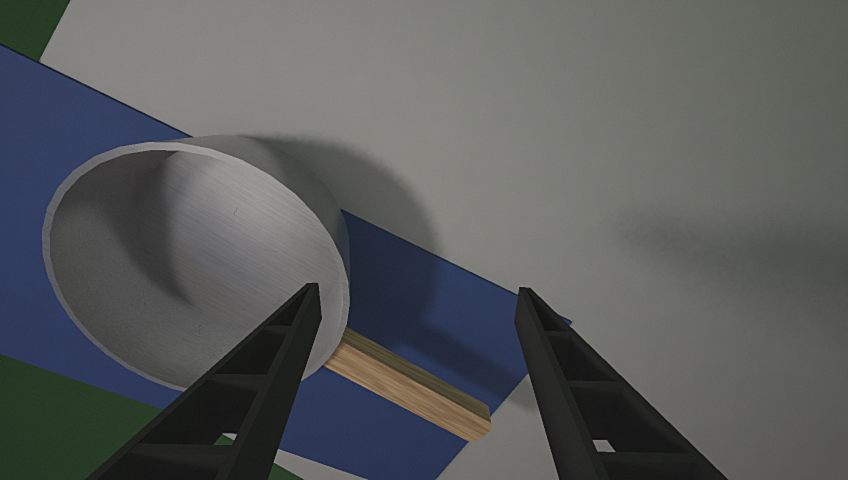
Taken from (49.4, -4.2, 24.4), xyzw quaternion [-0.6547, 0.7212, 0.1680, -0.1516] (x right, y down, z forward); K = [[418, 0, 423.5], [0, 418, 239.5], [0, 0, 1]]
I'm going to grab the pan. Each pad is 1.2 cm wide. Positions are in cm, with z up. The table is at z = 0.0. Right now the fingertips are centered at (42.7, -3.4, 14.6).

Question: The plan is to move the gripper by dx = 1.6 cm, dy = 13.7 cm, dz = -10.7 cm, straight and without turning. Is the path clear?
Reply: No.

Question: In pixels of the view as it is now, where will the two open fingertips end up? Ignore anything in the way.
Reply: (95, 175) and (203, 178)

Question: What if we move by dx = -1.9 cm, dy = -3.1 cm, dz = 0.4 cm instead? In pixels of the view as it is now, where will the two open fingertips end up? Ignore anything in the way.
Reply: (435, 356) and (625, 359)

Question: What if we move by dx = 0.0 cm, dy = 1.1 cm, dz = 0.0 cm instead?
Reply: (280, 304) and (475, 308)

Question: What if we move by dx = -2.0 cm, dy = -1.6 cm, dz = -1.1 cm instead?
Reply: (388, 329) and (559, 332)

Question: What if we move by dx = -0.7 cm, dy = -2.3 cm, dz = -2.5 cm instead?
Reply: (408, 270) and (570, 273)

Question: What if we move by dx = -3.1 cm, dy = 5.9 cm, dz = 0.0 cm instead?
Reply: (158, 396) and (331, 400)

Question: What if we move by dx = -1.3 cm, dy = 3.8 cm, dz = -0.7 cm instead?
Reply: (214, 330) and (390, 334)

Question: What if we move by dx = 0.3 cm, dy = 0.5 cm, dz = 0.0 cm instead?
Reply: (301, 293) and (499, 297)

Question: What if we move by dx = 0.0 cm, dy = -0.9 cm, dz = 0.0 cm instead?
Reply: (352, 297) and (549, 301)
